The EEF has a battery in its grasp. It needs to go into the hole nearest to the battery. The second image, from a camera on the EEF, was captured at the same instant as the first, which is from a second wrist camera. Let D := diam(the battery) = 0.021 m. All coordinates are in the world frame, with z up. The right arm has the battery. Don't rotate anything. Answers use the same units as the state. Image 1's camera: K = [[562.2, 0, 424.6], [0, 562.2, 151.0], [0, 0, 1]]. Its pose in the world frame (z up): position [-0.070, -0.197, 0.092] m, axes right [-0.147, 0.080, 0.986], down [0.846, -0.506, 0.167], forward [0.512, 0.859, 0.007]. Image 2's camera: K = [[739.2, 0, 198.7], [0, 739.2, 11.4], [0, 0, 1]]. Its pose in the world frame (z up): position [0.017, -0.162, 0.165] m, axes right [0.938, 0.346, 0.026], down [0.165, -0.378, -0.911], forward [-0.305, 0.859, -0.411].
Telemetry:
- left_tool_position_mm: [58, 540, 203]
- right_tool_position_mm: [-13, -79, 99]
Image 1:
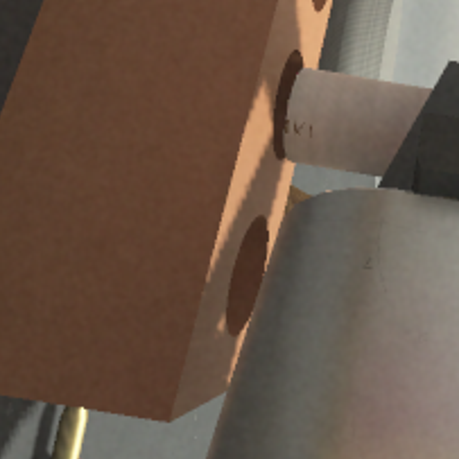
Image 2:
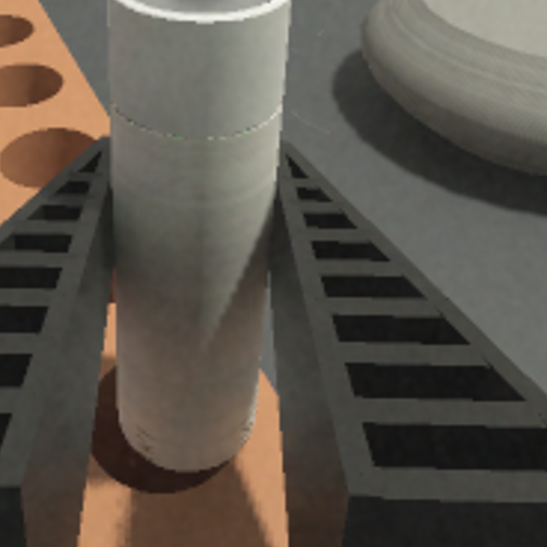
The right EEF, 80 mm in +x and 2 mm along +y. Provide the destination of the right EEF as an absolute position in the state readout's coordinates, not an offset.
[67, -77, 99]
